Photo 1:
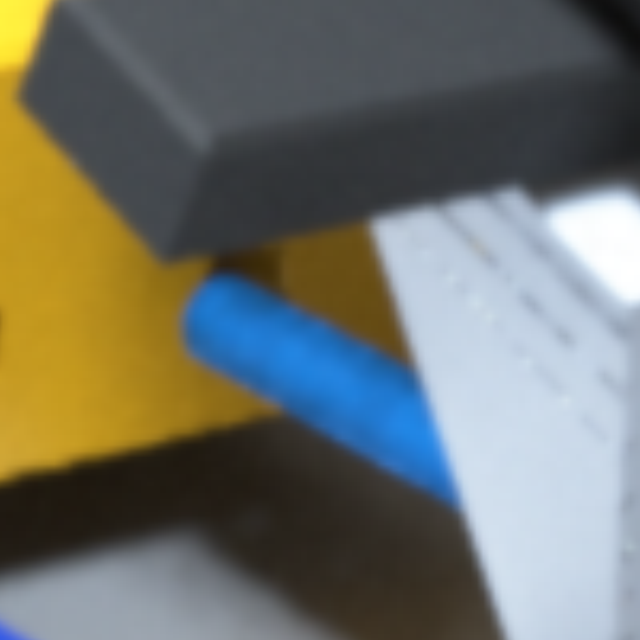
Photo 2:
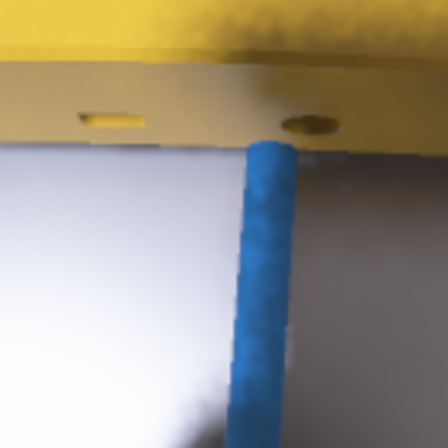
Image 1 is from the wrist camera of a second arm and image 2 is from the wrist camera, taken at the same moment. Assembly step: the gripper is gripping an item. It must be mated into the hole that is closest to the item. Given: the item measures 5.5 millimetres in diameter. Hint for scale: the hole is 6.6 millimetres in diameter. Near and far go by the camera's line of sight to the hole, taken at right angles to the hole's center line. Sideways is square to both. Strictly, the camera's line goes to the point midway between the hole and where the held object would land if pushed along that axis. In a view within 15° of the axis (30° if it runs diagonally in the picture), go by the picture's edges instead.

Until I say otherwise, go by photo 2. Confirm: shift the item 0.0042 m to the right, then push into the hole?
Not yet. Tilt the item's rear end 3° further from the camera, pivoting on its tip. Then make that move, and push it straight in.
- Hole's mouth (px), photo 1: (244, 289)
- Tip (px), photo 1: (219, 318)
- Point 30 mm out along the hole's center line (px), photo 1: (587, 488)
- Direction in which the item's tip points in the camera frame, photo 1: [-0.57, -0.27, 0.77]
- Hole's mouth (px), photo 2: (312, 126)
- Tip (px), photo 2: (272, 149)
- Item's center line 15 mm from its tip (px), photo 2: (263, 286)
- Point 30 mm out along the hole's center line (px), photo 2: (305, 406)
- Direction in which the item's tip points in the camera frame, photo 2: [0.07, -0.97, 0.23]
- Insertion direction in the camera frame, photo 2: [0.03, -0.98, 0.18]
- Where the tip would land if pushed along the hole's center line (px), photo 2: (273, 124)
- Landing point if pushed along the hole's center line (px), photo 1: (189, 301)
